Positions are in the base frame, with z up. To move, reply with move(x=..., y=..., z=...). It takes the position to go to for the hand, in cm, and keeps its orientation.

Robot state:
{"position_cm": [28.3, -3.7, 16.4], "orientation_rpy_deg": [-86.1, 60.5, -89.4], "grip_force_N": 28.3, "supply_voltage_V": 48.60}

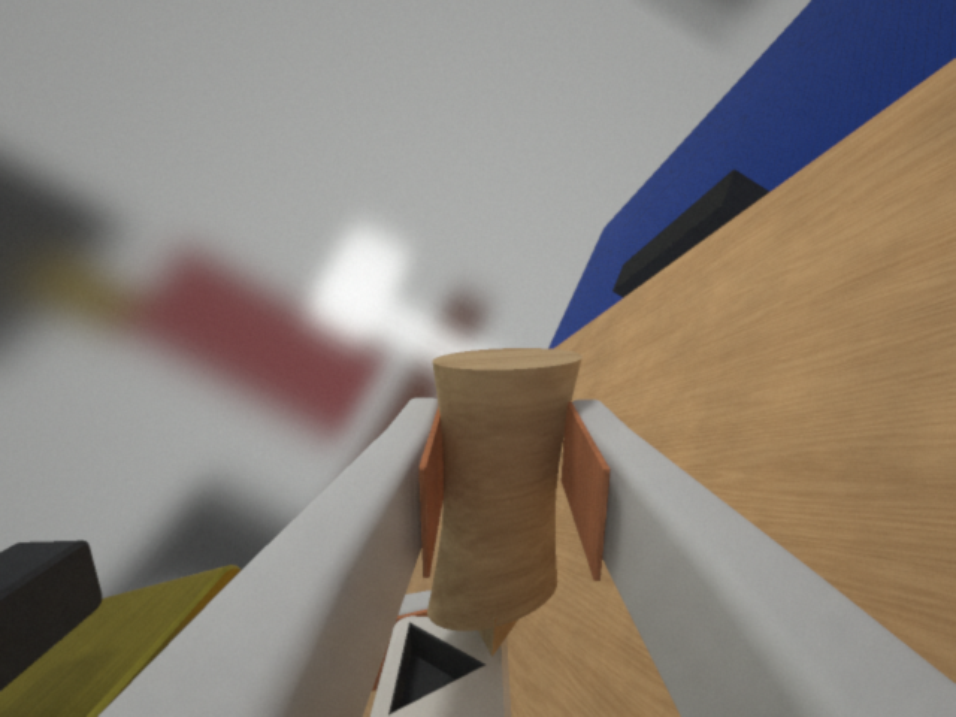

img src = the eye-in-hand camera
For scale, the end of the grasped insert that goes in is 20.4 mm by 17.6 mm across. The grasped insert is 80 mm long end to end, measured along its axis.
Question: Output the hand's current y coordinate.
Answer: -3.7

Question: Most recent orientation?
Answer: [-86.1, 60.5, -89.4]
